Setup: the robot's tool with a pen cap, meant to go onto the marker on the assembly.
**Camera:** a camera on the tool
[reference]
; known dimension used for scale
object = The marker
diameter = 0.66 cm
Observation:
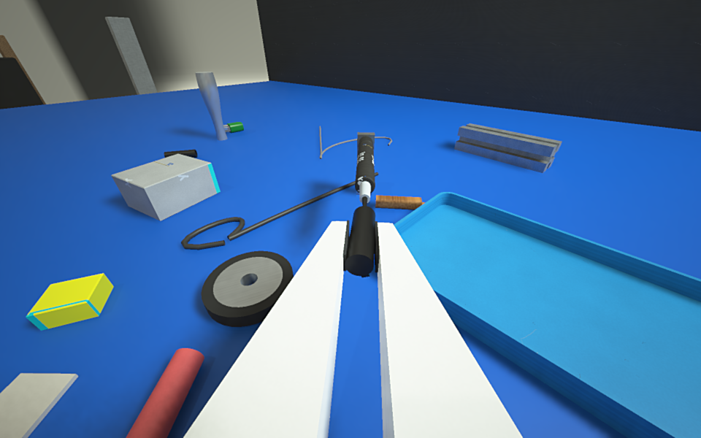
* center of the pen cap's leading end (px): (364, 215)
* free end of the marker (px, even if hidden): (364, 208)
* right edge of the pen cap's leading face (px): (375, 215)
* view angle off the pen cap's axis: 32 degrees
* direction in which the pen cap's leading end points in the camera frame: [0.10, -0.54, 0.84]
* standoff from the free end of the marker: 12.4 mm
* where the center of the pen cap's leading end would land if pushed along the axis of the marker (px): (364, 201)
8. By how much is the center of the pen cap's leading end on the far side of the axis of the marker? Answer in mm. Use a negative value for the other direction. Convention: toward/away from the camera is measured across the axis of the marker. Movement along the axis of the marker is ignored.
-4.2
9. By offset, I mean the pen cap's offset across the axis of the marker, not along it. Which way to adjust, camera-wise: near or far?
Far.
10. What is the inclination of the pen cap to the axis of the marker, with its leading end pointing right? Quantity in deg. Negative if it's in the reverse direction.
3
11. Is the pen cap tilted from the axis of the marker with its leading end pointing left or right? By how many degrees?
right, 3 degrees
